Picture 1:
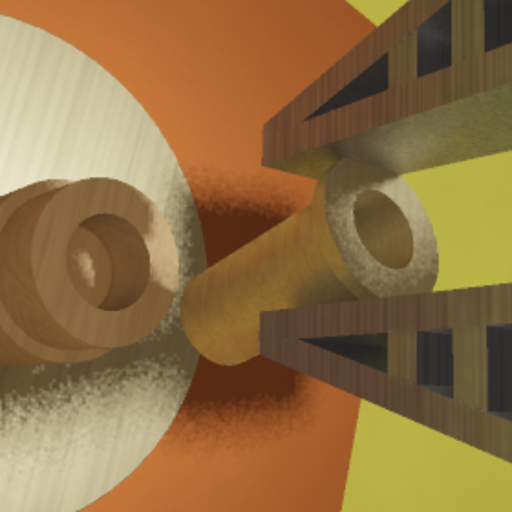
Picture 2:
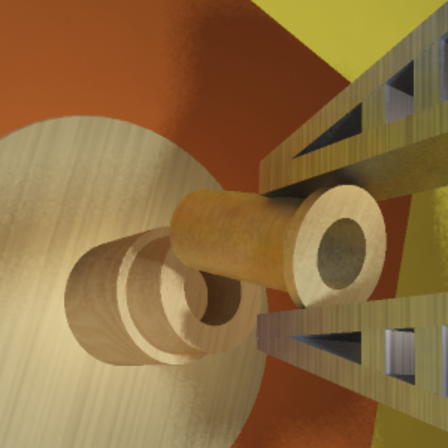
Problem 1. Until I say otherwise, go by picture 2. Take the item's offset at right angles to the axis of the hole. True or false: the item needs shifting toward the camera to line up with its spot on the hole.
False

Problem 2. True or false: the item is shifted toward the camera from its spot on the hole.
True

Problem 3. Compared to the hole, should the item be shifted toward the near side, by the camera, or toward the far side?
Toward the far side, 9 mm.

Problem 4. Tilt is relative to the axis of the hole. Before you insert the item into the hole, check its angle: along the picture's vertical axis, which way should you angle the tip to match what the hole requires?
Down

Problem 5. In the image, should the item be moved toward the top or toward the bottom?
Bottom
